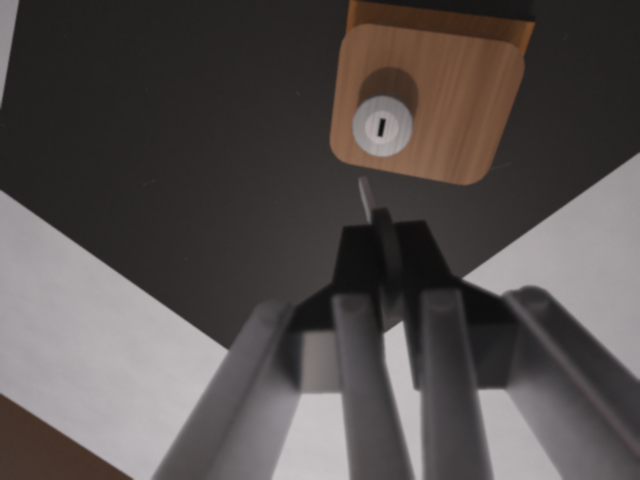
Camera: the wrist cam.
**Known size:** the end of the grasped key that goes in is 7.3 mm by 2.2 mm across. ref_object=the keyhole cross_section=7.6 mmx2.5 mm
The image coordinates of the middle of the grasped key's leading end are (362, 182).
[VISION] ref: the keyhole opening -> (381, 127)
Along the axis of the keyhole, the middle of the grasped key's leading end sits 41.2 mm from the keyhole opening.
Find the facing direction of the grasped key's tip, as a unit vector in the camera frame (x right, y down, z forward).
[-0.04, -0.58, 0.82]

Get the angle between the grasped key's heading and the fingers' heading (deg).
6.8

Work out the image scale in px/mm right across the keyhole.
2.5

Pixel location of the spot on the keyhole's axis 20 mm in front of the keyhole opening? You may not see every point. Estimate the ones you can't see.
(374, 143)

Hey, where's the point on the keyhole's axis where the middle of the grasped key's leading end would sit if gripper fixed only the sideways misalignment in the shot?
(366, 163)

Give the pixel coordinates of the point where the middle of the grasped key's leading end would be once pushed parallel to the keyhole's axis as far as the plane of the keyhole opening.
(378, 143)

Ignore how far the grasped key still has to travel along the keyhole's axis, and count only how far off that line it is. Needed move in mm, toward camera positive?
6.6 mm

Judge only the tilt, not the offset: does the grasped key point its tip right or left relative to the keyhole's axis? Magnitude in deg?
17.3 degrees left

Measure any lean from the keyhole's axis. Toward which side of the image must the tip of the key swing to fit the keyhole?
Right

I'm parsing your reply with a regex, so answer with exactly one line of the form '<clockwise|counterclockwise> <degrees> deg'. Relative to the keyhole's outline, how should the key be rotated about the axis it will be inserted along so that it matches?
clockwise 13.0 deg

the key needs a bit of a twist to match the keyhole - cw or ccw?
cw
